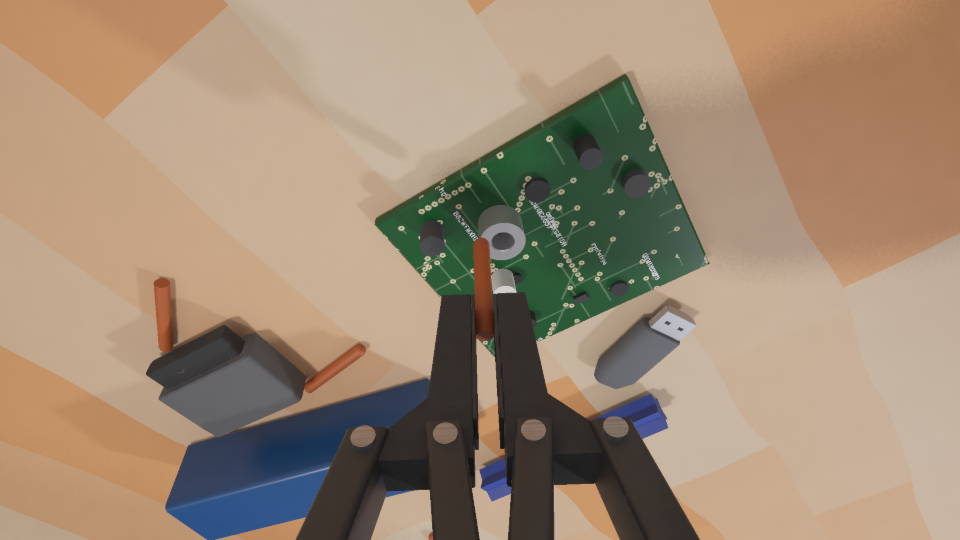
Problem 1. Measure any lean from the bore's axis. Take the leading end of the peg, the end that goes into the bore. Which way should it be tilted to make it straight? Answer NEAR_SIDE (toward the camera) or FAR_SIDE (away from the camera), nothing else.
FAR_SIDE
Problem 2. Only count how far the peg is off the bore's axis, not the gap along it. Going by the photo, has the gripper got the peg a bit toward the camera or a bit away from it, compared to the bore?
A bit toward the camera, 3.6 mm.
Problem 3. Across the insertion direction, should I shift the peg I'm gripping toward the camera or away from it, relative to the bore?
I should shift it away from the camera.
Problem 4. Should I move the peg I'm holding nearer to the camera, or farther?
I should move it farther.
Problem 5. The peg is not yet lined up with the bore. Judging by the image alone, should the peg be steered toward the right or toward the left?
Toward the right
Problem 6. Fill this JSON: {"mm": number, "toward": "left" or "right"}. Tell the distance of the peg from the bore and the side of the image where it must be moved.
{"mm": 5.8, "toward": "right"}
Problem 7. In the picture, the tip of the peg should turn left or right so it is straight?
left
